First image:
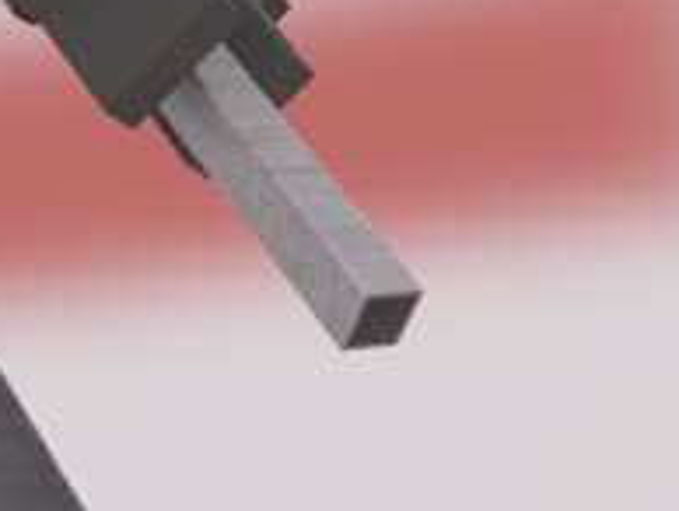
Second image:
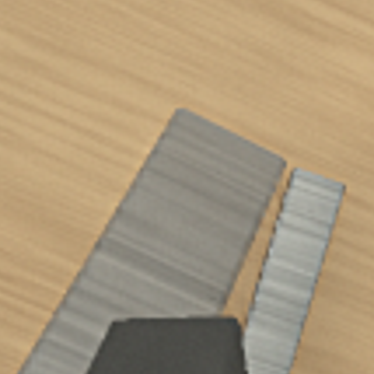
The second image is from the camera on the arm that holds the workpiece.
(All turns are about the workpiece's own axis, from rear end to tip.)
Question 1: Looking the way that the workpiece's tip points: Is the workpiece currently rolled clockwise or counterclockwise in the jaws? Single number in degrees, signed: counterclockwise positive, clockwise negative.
-30
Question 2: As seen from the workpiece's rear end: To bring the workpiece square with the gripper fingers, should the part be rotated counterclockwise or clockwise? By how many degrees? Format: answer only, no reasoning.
Counterclockwise, 30°
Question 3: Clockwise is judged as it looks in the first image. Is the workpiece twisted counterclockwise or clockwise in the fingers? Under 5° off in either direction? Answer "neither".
Counterclockwise
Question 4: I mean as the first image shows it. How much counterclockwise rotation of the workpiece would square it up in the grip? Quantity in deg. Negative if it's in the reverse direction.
-30
